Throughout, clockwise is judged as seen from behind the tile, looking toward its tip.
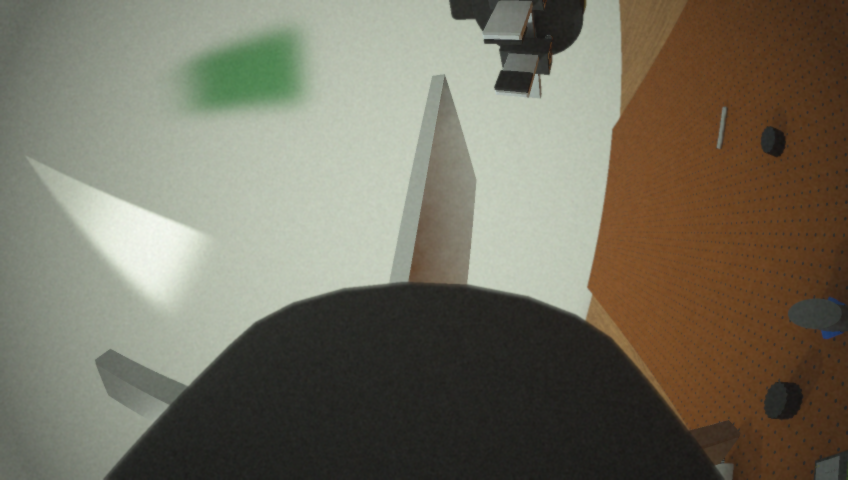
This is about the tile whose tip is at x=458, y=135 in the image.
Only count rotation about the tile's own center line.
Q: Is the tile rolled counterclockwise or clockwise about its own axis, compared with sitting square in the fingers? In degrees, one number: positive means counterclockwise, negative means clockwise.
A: 20
